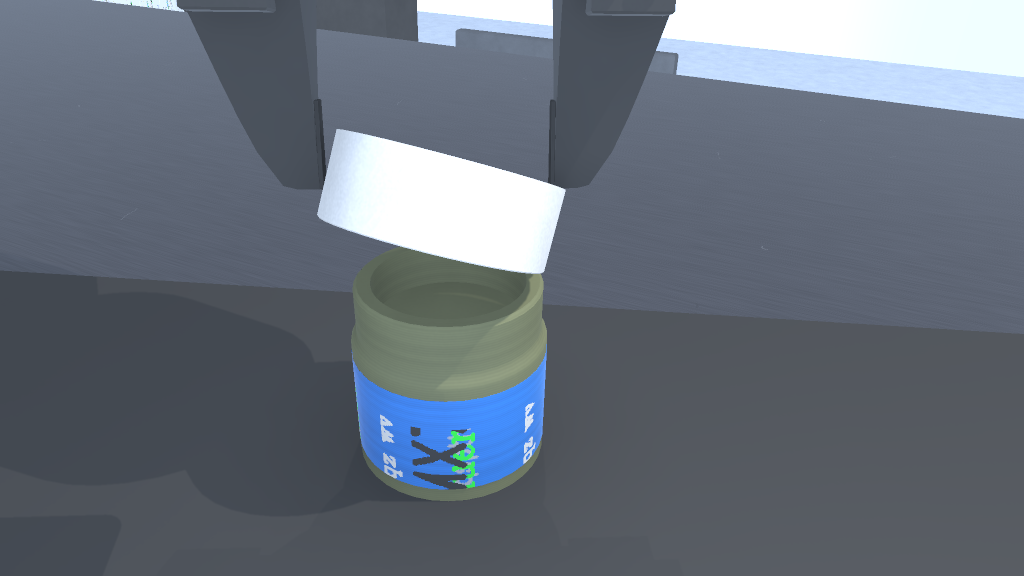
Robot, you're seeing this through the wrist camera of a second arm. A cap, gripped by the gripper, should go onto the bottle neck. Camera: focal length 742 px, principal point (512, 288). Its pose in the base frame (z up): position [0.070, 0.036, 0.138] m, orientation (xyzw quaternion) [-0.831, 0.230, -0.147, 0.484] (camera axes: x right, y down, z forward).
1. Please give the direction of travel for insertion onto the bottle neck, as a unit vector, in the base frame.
[0.00, 0.00, -1.00]
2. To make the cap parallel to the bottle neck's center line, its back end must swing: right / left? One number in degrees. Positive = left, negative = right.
15
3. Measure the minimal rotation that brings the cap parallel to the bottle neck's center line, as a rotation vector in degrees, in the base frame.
[11, -23, 0]
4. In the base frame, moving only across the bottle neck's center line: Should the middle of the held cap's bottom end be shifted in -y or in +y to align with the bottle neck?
+y
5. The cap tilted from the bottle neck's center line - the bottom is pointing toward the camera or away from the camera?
toward
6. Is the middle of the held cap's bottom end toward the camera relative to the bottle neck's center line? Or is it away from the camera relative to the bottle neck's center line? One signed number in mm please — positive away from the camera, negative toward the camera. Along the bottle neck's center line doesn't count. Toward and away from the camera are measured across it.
-4.9
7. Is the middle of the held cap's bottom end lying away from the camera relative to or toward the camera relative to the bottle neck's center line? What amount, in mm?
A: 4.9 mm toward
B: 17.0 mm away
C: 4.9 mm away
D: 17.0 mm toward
A
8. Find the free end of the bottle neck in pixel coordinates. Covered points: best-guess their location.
(448, 278)
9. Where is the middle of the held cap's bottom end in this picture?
(432, 243)
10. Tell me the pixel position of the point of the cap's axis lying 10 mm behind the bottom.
(443, 201)
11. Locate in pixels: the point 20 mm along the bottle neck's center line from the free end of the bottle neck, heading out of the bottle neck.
(447, 203)
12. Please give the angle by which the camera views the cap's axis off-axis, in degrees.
85
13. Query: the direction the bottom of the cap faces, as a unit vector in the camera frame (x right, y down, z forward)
[-0.25, 0.96, 0.11]
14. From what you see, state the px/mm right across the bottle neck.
4.0
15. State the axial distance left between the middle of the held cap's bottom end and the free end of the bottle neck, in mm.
12.1
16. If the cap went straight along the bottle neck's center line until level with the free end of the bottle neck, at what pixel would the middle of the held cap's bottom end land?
(434, 288)
